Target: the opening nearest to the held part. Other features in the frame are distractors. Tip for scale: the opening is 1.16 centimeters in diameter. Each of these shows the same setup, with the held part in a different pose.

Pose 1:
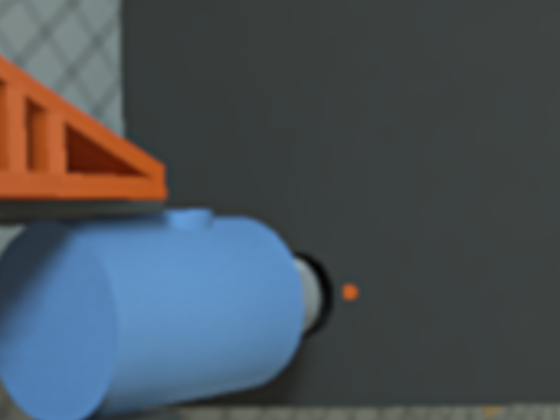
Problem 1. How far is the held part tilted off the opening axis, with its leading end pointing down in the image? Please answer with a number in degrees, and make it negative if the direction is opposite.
0
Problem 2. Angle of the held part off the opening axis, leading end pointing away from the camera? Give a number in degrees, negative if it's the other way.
0
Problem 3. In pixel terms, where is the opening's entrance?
(299,295)

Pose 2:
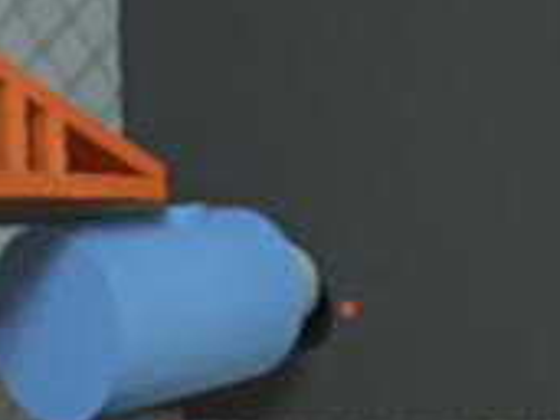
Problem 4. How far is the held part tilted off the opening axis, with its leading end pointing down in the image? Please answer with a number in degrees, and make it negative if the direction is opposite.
-3
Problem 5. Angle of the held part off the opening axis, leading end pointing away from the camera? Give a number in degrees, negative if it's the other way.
1
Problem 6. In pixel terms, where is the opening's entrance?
(298,312)

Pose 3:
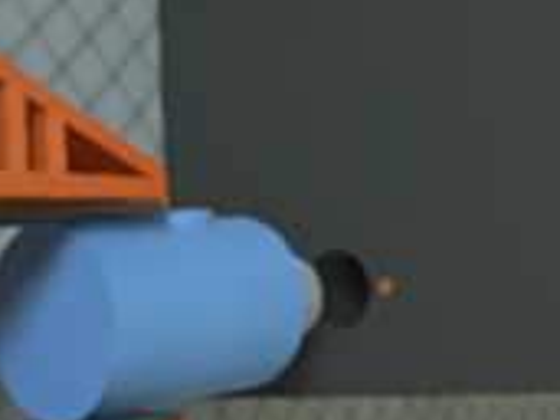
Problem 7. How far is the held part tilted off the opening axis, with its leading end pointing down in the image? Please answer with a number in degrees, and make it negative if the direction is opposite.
0
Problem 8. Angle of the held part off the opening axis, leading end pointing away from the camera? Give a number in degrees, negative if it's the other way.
0
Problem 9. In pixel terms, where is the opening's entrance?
(337,289)
